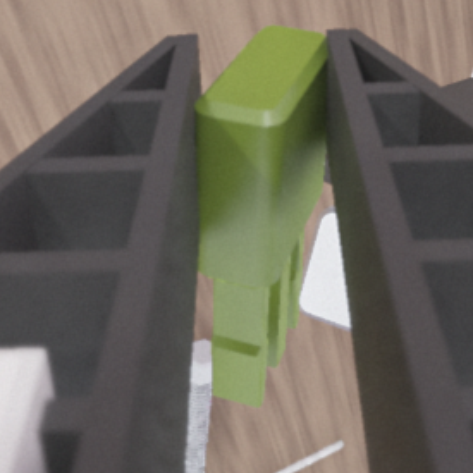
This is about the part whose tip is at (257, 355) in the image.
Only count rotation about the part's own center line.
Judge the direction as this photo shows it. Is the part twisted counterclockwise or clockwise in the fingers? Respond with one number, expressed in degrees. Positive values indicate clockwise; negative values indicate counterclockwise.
19
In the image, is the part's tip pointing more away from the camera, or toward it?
away
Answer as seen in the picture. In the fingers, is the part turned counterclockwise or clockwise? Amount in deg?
clockwise, 19°
